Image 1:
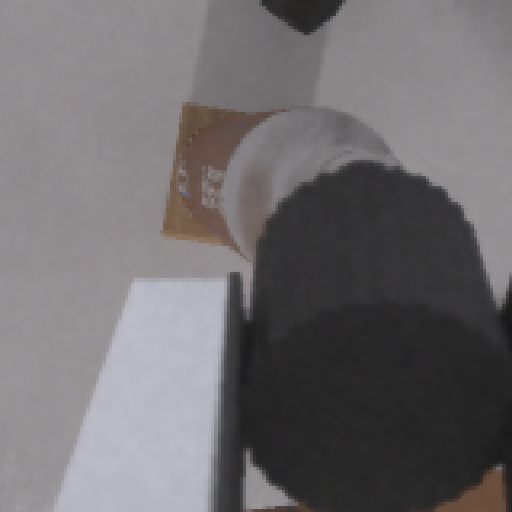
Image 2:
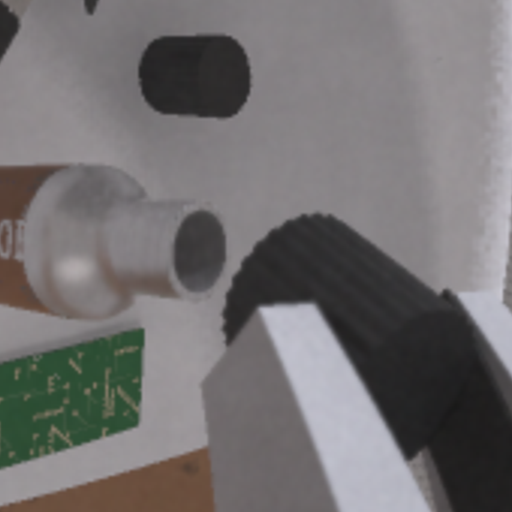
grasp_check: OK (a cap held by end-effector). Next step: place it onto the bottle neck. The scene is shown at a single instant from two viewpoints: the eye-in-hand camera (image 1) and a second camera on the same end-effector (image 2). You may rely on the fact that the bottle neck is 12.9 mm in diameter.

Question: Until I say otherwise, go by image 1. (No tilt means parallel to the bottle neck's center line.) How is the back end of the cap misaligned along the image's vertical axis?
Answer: Tilted down
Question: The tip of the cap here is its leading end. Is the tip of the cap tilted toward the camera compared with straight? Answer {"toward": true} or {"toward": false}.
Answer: {"toward": false}
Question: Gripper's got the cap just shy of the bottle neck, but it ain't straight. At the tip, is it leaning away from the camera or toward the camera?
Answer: Away
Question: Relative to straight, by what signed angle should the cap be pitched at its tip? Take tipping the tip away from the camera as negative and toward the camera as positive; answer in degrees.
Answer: +5°
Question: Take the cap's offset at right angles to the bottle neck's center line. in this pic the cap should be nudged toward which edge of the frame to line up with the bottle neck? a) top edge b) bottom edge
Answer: a
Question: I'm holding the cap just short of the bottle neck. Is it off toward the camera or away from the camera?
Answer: It's off toward the camera.
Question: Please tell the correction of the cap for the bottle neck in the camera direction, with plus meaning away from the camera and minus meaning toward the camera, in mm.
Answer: +4 mm
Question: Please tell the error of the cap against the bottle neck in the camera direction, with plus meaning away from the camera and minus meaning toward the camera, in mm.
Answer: -4 mm
